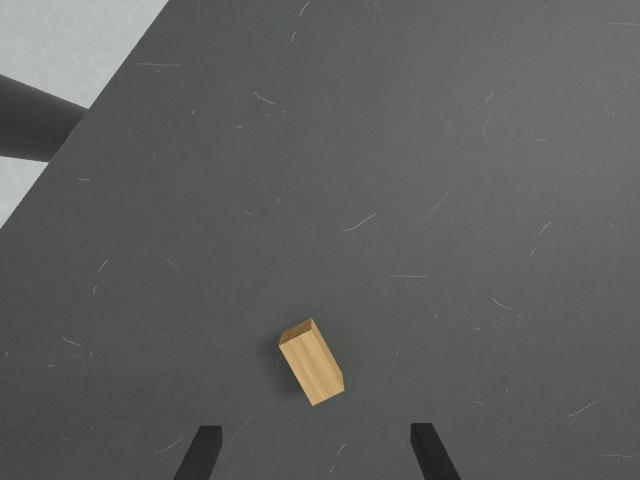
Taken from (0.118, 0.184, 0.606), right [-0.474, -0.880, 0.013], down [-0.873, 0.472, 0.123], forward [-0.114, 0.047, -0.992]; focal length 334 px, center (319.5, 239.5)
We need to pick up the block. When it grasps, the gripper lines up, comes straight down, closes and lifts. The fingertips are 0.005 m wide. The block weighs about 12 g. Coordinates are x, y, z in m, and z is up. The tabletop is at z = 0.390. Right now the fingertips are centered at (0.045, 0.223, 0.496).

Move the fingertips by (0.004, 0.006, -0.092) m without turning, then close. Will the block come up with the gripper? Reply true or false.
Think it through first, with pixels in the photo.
Open fingertips: (251, 331) and (357, 331)
Their height above the table: 0.014 m
Way in: clear.
The fingers overlap it by 0.006 m from their tips.
They meet a corner or a slope.
That's too steep for friction to hold.
Answer: false

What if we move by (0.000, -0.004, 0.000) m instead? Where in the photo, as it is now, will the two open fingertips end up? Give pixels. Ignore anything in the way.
(232, 429) and (419, 427)

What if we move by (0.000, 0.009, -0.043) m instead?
(230, 381) and (368, 379)
